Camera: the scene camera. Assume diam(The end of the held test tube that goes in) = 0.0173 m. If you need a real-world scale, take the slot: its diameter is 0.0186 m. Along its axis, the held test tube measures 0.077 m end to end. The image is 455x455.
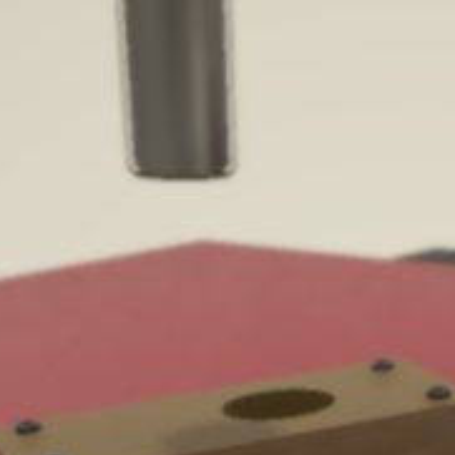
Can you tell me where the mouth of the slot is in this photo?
[278, 404]
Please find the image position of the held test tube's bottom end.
[182, 174]
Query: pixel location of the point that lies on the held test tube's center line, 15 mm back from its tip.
[177, 71]
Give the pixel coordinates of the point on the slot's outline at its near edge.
[281, 419]
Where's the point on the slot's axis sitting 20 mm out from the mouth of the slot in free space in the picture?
[264, 278]
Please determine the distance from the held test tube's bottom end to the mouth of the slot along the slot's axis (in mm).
35.5
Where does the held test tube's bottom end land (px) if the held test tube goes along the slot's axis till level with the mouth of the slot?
[212, 394]
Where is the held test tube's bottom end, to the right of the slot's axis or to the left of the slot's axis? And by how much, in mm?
10.5 mm left
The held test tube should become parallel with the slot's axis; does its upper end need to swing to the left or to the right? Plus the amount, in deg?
5.1° left
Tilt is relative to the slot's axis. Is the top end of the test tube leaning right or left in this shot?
Right.
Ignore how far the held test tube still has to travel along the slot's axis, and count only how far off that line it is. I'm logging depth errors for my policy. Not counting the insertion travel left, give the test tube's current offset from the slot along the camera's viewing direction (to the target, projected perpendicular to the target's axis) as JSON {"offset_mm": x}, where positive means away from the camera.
{"offset_mm": 10.7}
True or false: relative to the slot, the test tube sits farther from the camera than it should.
True
